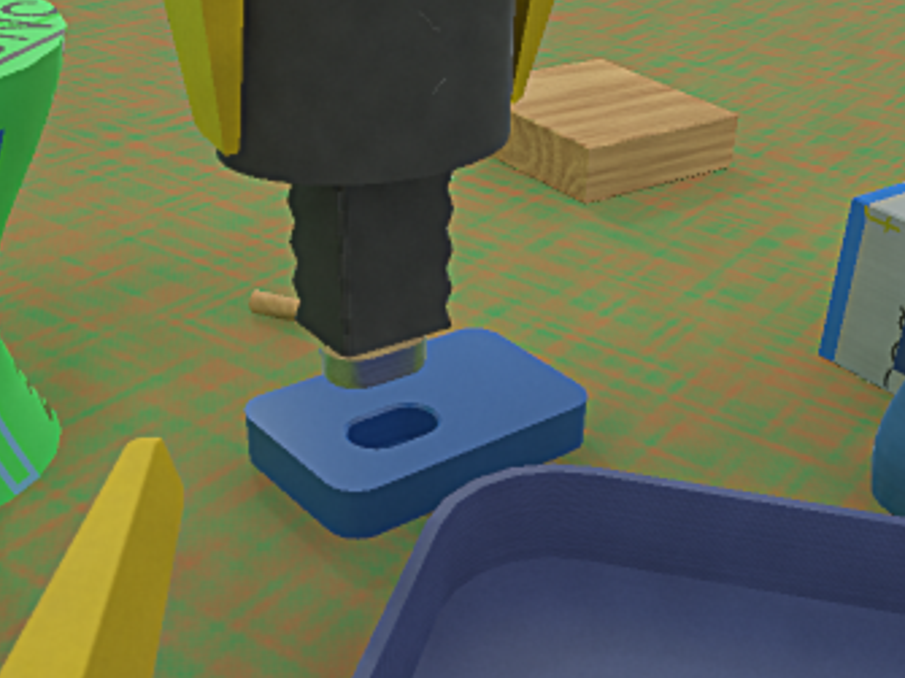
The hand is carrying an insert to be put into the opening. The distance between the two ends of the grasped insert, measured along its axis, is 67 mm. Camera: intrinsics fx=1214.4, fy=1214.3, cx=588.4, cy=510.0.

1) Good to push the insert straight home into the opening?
No. Twist the insert 2.0° anticlockwise, as seen from its tail end. Shift the insert 3 mm to the right and 28 mm further from the camera. Then guide it straight in.
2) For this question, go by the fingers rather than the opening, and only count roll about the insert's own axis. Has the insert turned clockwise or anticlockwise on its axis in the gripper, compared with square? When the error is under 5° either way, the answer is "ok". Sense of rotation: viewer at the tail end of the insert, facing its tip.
ok
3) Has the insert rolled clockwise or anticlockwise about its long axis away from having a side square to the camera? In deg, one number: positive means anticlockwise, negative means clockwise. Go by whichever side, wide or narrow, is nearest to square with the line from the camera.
32.0
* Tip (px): (374, 367)
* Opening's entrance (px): (392, 424)
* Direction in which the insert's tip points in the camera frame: [-0.08, 0.81, 0.58]
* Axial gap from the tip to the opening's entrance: 30 mm
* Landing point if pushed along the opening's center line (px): (377, 505)
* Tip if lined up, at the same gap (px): (391, 295)
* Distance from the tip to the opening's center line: 29 mm
